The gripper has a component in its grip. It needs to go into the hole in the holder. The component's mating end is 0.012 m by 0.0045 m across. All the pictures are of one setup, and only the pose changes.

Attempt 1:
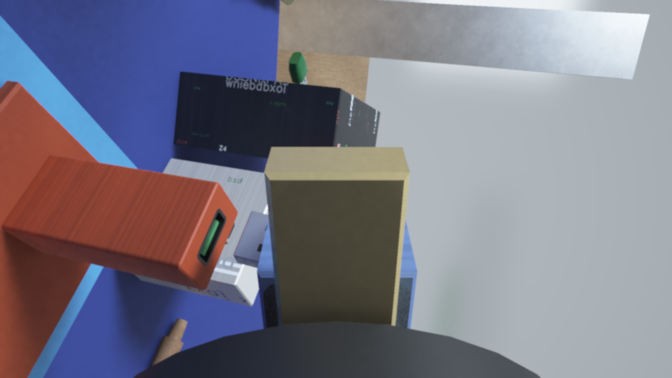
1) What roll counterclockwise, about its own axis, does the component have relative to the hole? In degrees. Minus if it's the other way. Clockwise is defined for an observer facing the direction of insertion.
-2
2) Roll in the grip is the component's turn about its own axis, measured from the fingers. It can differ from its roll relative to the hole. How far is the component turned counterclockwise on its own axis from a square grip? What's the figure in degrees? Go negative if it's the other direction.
27

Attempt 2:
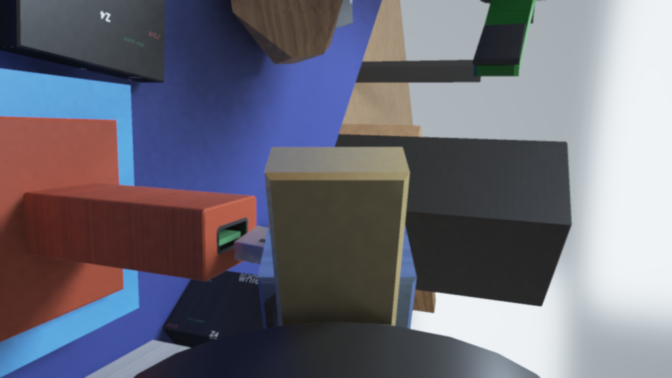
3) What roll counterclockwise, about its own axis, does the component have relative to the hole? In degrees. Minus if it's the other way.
6
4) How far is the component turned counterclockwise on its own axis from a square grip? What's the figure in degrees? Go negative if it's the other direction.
-16

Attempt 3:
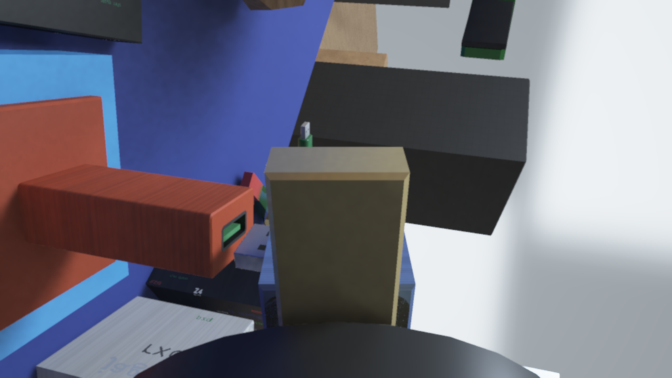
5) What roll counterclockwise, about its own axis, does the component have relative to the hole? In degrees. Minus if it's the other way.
14
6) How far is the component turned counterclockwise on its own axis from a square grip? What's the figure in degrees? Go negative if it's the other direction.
0
